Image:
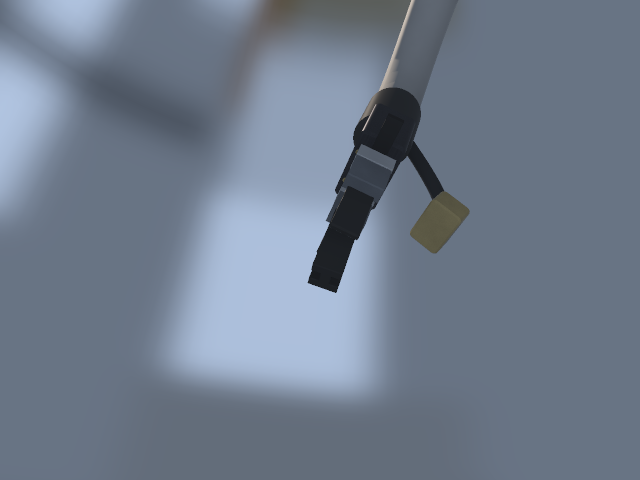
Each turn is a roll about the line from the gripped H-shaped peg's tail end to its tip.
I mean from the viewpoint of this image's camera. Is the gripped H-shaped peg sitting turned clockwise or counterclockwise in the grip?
counterclockwise
